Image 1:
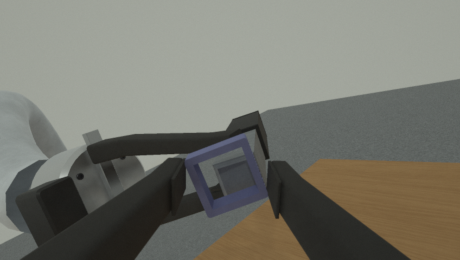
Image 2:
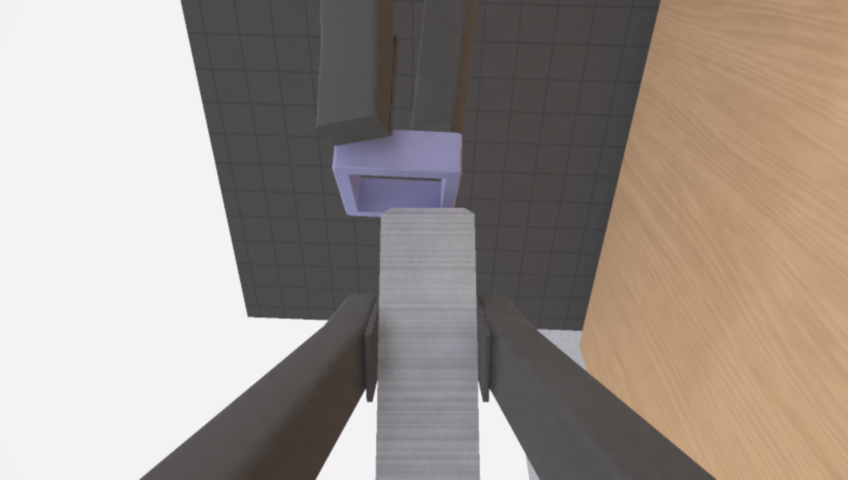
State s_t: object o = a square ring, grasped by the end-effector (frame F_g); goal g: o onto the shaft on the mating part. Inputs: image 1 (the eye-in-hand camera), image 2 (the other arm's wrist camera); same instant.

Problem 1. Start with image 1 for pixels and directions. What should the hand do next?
Swing the square ring's rear end 6° left, pivoting on its leading end. Shift the square ring 6.4 mm right and 3.9 mm away from the camera. Then push it straight on.

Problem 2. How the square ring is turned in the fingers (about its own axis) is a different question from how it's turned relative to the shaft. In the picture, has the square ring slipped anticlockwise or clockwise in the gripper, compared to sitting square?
anticlockwise

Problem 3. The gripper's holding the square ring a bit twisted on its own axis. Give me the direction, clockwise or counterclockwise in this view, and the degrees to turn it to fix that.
Clockwise, 23°
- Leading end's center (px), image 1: (226, 171)
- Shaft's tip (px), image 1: (239, 179)
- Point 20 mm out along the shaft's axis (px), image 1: (236, 198)
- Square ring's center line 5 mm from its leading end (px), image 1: (226, 175)
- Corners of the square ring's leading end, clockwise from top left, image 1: (186, 154), (244, 132), (266, 187), (210, 208)
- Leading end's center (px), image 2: (398, 196)
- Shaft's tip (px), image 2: (427, 218)
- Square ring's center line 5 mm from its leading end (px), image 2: (399, 176)
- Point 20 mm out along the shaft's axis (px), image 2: (427, 138)
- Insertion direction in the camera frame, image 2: [0.00, 0.97, -0.23]
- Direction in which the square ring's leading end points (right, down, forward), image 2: [-0.04, 0.95, -0.32]
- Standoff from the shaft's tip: 4.2 mm
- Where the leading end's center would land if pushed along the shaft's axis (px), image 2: (398, 214)
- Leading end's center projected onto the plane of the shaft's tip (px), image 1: (228, 168)
